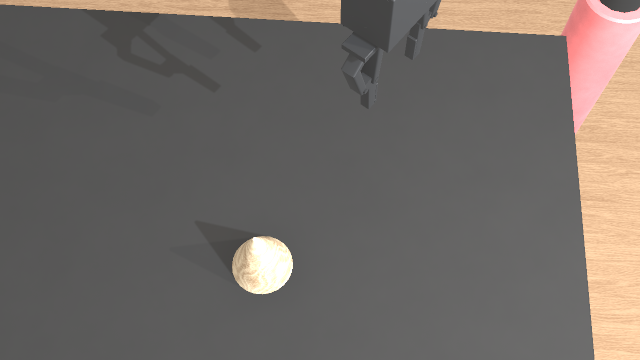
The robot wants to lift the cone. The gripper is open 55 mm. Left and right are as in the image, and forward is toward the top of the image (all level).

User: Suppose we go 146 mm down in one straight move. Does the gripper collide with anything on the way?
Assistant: No.
